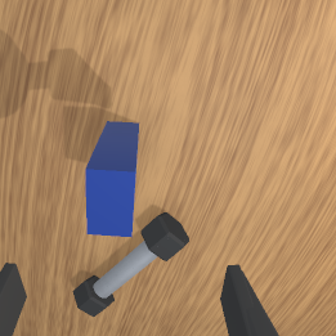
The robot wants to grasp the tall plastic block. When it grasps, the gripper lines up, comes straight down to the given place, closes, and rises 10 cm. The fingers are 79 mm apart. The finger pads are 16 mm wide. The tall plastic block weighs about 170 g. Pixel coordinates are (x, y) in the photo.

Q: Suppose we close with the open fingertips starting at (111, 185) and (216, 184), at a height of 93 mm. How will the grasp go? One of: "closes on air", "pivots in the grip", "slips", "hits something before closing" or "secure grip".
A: hits something before closing
